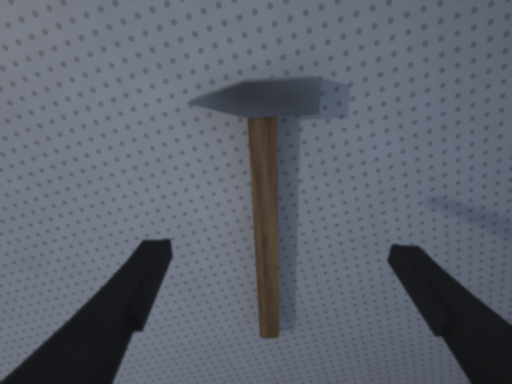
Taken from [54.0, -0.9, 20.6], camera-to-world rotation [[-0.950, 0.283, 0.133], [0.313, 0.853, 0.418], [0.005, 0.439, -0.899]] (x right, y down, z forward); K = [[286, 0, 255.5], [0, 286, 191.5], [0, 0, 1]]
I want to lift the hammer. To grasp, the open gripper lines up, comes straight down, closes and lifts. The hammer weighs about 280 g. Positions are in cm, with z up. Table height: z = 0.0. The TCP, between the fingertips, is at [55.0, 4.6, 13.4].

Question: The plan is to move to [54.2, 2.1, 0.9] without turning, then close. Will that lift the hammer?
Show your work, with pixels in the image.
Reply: Open fingertips: [215, 99] and [317, 102]
Their height above the table: 0.9 cm
Way in: a finger hits the hammer at [212, 107].
Answer: No
